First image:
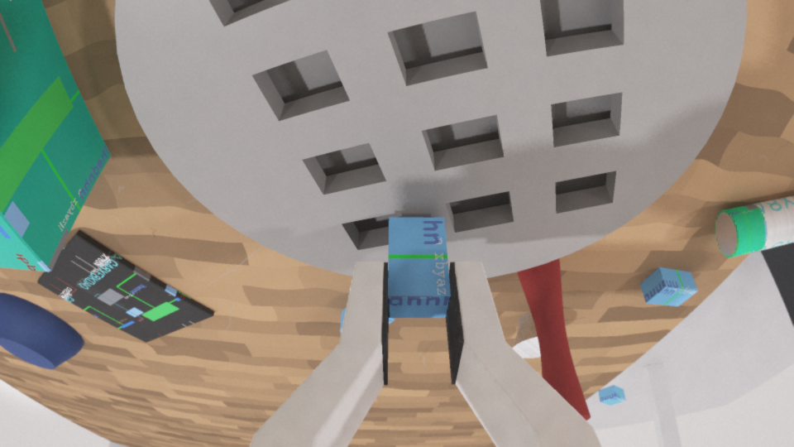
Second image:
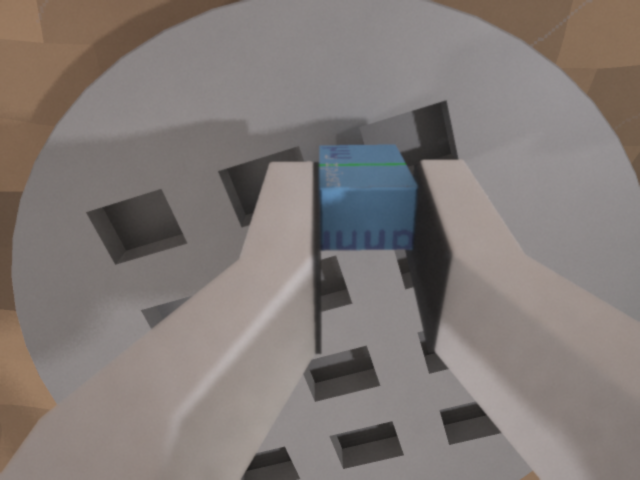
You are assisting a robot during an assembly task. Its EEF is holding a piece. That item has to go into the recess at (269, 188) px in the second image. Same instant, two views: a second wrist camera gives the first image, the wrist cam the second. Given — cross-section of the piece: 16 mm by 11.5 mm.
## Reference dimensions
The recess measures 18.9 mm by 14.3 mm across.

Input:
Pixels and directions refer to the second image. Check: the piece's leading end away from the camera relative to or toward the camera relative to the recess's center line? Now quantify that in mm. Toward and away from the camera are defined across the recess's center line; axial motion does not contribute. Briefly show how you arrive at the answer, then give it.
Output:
The second image: tip at [356, 170], recess at [269, 188]
The first image: tip at [415, 228], recess at [480, 212]
Let g be the gap along the axis, d the offset away from the second image's camera, and s the offset to the right in the second image
s ≈ 19.2 mm
In the second image it looks -8.6 mm out along the axis: 0.35 g + 0.91 d - 0.23 s = -8.6
In the first image it looks 1.6 mm out along the axis: 0.77 g - 0.61 d - 0.19 s = 1.6
Solving: g = 2.4 mm, d = -5.5 mm
Answer: Toward, 5.5 mm
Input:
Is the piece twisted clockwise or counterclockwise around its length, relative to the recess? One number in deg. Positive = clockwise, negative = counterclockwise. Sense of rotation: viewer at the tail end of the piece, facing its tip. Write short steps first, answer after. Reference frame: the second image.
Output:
Across its tip, its midline runs from [319, 171] to [393, 170]
Matched to the recess, that would run from [321, 181] to [392, 159]
So it's rolled about 17° clockwise
Answer: 17
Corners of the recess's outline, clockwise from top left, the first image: [445, 203], [509, 191], [513, 221], [454, 232]
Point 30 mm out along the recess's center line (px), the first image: [493, 300]
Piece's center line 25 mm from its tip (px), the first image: [418, 301]
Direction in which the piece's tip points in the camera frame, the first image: [0.00, -0.77, 0.63]
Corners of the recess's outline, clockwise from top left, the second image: [217, 171], [298, 145], [318, 204], [241, 227]
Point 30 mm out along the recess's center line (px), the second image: [253, 248]
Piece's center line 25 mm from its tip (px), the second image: [366, 215]
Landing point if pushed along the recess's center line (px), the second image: [356, 167]
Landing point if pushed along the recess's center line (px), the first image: [415, 222]
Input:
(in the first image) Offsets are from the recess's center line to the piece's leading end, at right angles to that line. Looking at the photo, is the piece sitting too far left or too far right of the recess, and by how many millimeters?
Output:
Too far left, 19.9 mm
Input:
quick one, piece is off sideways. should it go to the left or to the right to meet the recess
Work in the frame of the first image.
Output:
to the right
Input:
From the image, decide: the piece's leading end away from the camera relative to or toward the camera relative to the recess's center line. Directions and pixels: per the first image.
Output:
Away
